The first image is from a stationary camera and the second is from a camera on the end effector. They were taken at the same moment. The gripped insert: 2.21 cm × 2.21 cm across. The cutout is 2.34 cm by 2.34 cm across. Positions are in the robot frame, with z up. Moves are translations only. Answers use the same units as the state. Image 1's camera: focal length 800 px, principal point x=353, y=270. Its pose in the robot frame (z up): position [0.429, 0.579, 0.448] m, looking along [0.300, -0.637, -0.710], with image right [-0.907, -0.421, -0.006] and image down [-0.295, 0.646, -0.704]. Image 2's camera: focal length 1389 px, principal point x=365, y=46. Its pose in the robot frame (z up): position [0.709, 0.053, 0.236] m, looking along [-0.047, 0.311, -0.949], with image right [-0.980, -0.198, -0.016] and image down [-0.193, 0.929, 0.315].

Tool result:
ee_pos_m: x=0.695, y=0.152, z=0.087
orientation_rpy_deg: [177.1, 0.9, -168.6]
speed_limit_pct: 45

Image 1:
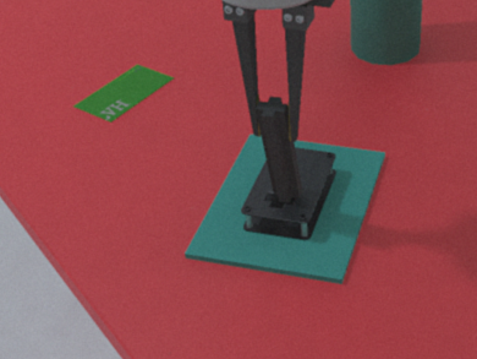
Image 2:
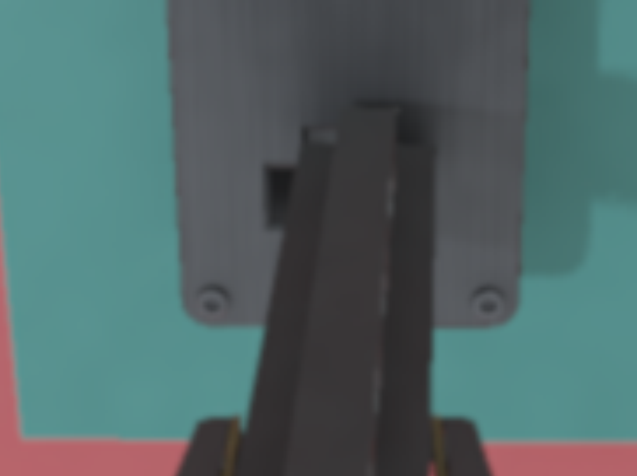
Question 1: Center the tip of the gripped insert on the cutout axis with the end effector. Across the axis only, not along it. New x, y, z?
x=0.699, y=0.159, z=0.087
